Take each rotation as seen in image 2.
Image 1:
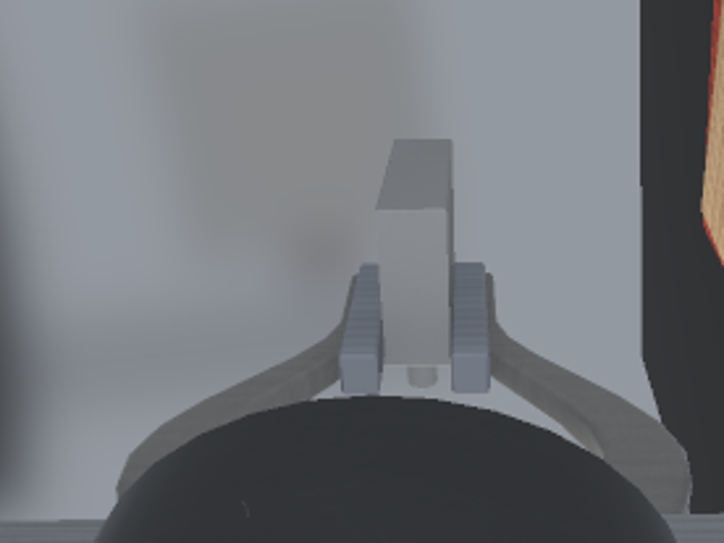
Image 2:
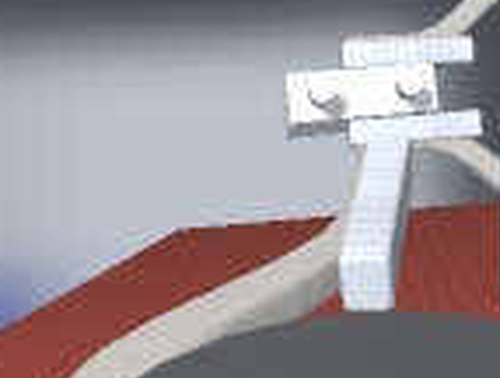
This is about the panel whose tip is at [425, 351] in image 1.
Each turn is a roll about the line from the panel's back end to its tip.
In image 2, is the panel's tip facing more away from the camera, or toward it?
toward
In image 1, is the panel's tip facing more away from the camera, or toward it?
away
